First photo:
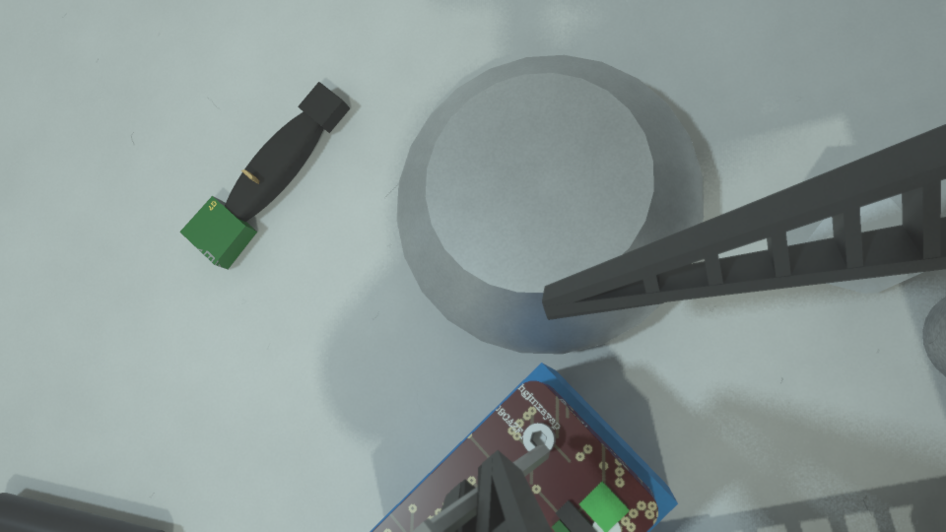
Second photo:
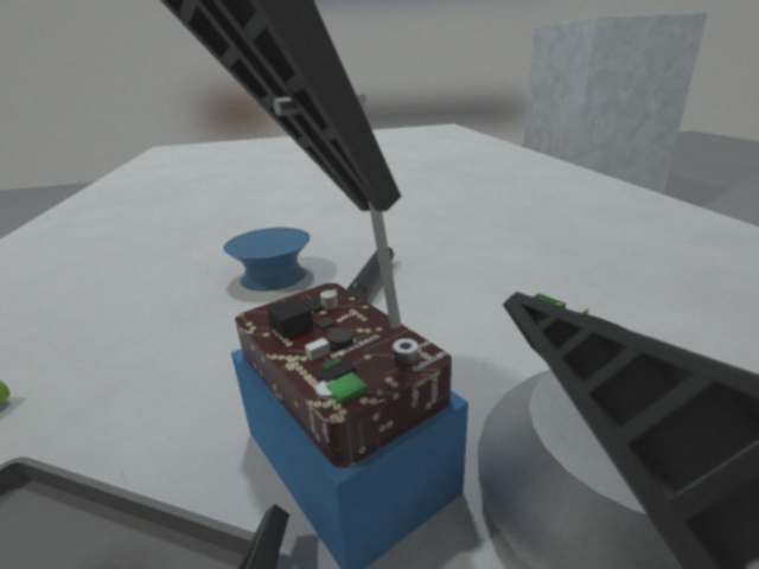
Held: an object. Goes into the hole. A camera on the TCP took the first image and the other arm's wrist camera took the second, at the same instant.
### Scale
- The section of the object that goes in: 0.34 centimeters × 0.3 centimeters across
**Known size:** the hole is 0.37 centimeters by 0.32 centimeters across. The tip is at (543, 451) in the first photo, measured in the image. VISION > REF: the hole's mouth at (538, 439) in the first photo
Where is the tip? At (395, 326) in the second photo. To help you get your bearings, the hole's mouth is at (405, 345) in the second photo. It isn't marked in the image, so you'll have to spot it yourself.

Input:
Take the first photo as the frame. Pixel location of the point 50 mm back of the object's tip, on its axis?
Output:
(449, 520)
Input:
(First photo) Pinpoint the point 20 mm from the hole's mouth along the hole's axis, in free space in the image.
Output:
(526, 443)
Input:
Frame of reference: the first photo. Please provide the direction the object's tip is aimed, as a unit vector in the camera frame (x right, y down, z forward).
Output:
[0.37, 0.04, 0.93]
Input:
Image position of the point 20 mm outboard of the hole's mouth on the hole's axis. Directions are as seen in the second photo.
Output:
(403, 281)
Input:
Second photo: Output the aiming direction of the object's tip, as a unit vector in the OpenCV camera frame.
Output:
[0.17, 0.95, 0.27]
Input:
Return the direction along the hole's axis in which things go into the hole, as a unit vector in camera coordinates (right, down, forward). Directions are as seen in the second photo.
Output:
[0.05, 0.89, 0.45]
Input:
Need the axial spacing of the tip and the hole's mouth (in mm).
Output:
8 mm
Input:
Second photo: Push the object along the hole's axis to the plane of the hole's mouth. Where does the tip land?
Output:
(396, 349)
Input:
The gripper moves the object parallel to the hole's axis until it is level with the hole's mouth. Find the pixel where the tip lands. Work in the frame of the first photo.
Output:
(546, 449)
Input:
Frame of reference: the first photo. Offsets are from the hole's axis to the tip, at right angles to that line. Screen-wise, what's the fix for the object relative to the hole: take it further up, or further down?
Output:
Take it further up on the screen.
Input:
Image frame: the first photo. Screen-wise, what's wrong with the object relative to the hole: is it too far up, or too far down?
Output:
It's too far down on the screen.
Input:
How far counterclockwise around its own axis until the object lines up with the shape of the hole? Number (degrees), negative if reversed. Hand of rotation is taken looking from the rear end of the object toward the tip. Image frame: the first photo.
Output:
1.1
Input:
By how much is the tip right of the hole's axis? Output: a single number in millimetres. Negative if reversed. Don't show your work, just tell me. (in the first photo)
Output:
2
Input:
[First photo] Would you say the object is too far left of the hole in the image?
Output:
No
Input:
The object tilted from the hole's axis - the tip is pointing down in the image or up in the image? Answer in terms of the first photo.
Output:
Up
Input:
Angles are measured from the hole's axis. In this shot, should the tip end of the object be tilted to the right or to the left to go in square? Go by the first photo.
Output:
It should be tilted to the left.
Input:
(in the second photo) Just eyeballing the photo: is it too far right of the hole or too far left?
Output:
It's too far left.
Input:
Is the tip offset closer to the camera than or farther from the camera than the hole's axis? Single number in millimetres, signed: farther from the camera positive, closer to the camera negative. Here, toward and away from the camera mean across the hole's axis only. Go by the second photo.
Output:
-2
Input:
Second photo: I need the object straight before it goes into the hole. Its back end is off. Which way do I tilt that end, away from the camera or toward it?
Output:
Toward the camera.
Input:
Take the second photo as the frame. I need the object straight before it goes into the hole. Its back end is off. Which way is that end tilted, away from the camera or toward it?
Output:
Away from the camera.
